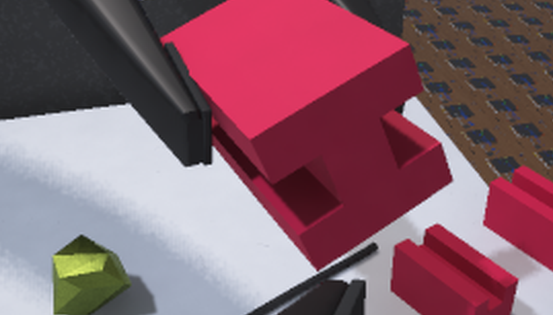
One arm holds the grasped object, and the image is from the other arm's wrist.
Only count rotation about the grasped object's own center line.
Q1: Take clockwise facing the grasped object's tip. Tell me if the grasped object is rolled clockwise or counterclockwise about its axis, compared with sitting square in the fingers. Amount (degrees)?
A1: Counterclockwise, 20°
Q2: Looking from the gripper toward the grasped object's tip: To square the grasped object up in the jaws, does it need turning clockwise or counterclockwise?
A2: Counterclockwise
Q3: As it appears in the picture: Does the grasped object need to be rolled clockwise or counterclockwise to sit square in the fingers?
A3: Clockwise
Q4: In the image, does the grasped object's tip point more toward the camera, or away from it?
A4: Toward
